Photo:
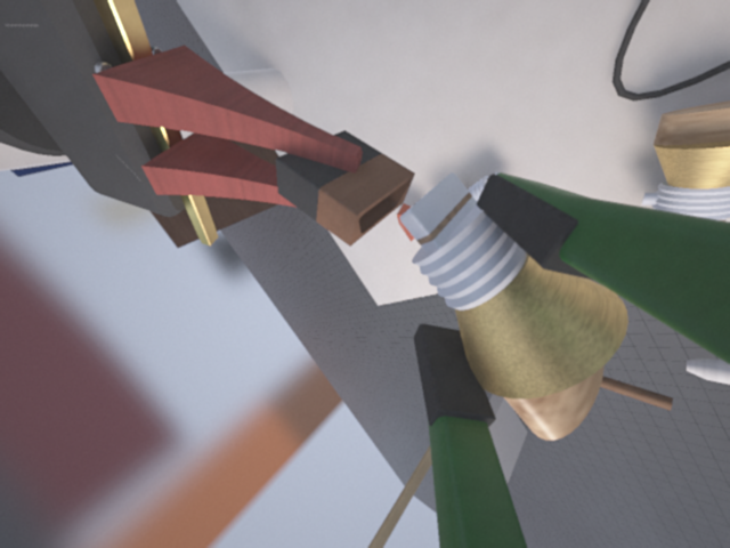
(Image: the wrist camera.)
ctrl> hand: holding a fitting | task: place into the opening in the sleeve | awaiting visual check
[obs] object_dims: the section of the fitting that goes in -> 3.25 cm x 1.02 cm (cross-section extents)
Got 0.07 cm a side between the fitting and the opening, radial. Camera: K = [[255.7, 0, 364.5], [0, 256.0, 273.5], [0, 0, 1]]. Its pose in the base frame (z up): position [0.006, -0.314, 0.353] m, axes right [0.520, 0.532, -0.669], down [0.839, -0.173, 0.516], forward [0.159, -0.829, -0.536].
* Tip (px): (423, 196)
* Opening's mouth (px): (384, 208)
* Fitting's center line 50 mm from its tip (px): (509, 302)
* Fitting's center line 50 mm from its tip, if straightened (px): (558, 281)
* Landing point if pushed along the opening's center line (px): (400, 181)
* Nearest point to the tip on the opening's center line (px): (406, 222)
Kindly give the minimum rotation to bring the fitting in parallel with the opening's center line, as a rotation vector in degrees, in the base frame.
[2, 1, 21]
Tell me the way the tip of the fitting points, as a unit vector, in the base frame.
[-0.99, -0.14, 0.09]
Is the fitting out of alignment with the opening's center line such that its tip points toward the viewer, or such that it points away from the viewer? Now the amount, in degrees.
Toward, 13.0°
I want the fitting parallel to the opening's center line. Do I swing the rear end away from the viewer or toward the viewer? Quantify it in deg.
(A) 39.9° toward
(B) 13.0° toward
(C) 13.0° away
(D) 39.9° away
B
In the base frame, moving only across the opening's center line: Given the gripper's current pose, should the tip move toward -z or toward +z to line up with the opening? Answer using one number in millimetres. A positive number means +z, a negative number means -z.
6
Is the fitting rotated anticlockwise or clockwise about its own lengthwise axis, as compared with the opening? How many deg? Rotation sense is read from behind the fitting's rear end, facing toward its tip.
Anticlockwise, 1.2°
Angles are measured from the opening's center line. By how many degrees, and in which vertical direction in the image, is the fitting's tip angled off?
17.1° up
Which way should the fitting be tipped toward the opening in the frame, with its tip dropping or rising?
dropping
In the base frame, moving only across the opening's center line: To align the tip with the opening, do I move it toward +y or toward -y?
-y
